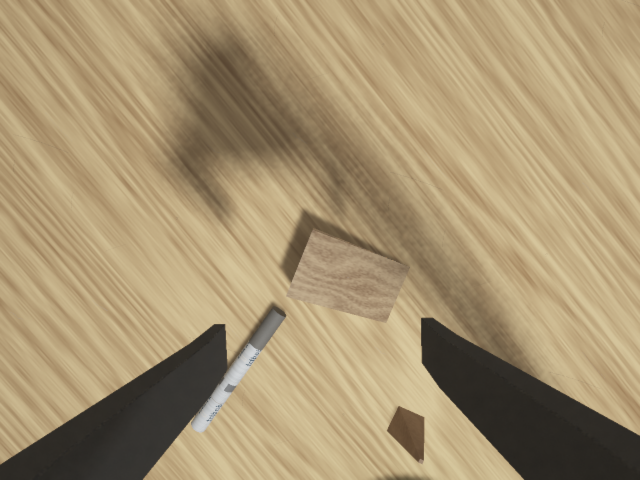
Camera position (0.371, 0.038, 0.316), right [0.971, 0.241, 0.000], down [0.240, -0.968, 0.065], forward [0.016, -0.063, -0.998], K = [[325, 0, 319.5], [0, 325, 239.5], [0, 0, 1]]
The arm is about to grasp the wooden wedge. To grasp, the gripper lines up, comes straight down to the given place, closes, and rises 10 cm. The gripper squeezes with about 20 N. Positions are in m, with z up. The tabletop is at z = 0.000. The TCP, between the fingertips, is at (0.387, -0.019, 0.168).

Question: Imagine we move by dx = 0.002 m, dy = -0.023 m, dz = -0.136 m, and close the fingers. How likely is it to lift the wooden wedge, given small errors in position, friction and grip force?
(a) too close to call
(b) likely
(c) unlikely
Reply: c

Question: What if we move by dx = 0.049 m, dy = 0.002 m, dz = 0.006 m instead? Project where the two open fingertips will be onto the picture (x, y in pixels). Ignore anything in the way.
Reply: (330, 374) and (531, 368)

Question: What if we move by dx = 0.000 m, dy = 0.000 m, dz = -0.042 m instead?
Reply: (246, 319) and (399, 314)

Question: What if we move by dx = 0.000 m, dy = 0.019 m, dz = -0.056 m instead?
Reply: (258, 283) and (401, 278)

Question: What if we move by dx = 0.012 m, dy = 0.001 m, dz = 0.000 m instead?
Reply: (251, 351) and (446, 344)

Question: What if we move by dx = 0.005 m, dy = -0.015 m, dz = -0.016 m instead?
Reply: (237, 364) and (413, 358)

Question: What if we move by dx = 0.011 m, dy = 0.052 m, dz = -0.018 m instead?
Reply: (279, 242) and (457, 236)

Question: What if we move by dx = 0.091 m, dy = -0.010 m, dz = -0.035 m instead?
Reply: (391, 376) and (548, 372)

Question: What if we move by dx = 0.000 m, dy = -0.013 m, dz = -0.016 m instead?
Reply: (229, 358) and (405, 352)
